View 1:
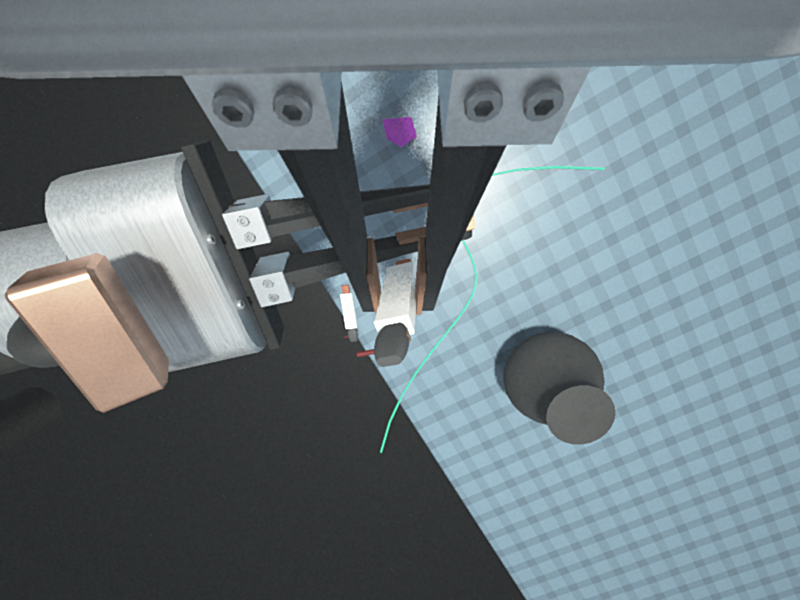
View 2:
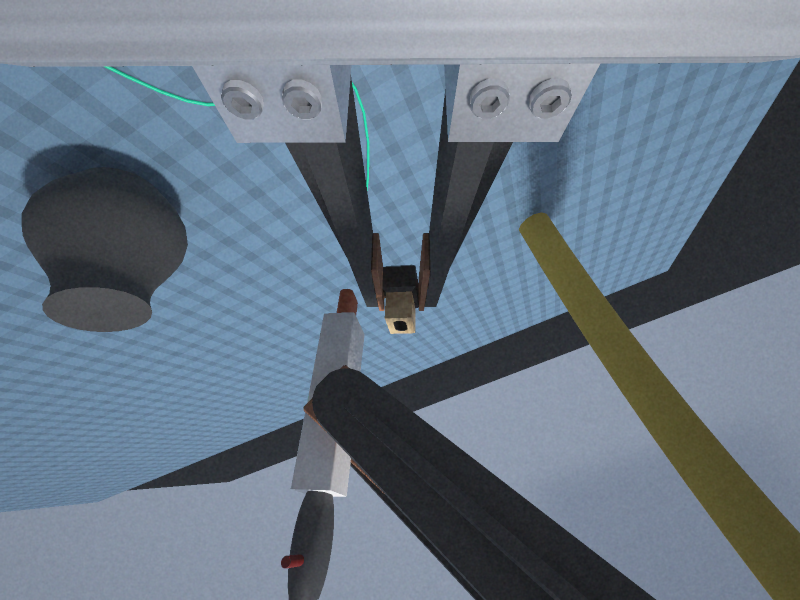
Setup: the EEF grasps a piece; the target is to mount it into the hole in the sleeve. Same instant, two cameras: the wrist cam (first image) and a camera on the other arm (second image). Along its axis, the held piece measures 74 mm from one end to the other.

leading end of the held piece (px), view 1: [403, 262]
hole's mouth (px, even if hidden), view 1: [459, 221]
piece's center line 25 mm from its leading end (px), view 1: [400, 287]
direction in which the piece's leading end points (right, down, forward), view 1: [0.08, -0.54, 0.84]
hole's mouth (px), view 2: [400, 326]
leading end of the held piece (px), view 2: [349, 296]
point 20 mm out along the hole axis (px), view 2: [399, 375]
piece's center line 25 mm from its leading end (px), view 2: [338, 370]
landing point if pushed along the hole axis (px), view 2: [350, 286]
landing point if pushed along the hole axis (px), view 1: [403, 259]
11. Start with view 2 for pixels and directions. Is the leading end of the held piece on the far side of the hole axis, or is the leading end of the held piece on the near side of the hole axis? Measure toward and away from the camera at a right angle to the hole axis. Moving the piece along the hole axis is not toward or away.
near side
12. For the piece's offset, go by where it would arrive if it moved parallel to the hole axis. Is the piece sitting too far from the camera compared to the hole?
No
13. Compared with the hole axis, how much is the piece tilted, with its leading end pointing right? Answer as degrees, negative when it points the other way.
1.4
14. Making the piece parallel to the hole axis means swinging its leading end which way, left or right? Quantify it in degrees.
1.4 degrees left
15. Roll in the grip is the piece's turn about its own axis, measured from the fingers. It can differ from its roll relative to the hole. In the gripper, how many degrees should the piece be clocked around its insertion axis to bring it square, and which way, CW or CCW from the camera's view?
15.8° CW
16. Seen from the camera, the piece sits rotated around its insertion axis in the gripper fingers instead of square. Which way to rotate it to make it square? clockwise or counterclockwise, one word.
clockwise
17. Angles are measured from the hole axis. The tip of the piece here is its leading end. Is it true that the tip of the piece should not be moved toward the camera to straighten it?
No
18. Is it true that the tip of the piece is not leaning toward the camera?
Yes
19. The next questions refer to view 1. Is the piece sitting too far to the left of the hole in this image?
Yes
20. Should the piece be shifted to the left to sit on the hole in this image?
No
